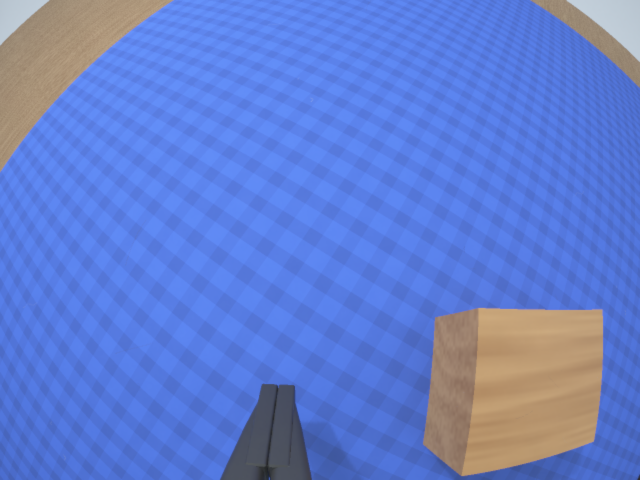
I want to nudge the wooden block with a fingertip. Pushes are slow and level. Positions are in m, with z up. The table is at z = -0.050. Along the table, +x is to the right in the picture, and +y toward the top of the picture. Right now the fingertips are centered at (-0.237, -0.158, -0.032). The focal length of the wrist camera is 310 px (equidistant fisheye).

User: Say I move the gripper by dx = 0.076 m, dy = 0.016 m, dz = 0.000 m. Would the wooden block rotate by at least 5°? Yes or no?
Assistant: Yes
